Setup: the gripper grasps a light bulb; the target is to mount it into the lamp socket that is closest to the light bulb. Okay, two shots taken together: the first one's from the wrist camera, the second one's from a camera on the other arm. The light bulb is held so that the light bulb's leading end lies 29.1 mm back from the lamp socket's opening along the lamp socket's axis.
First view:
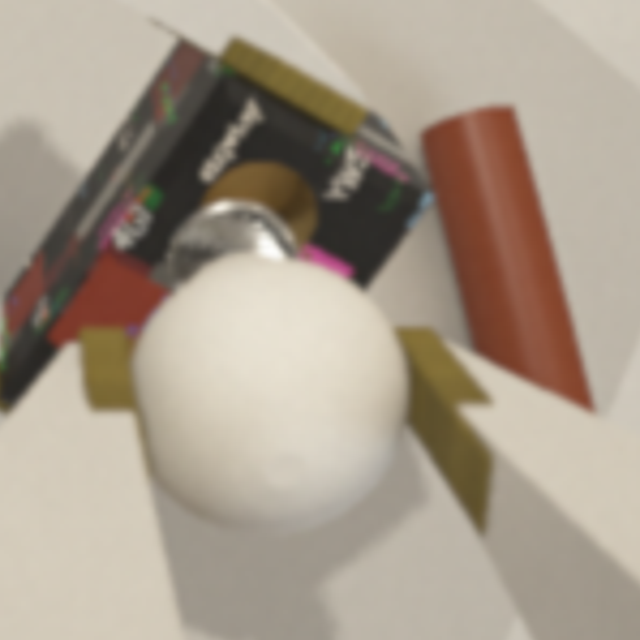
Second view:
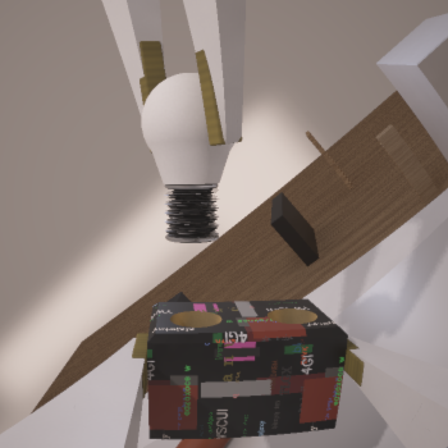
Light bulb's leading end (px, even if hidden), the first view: (232, 259)
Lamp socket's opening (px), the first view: (258, 217)
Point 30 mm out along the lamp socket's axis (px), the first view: (288, 309)
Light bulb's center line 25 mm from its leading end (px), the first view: (255, 349)
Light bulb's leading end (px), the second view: (192, 239)
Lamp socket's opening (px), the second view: (195, 318)
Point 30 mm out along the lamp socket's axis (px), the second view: (196, 232)
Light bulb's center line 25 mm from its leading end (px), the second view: (191, 157)
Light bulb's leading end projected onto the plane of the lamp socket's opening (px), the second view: (191, 329)
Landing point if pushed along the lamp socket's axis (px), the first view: (209, 174)
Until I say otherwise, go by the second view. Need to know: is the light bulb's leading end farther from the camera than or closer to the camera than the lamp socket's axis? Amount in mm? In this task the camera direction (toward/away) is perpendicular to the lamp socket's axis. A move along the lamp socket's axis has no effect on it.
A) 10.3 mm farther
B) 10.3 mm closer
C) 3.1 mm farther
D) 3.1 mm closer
B
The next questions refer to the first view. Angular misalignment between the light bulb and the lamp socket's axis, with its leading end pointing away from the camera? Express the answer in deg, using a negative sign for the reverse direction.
1
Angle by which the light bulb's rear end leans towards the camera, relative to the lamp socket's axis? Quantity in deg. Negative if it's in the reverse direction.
1
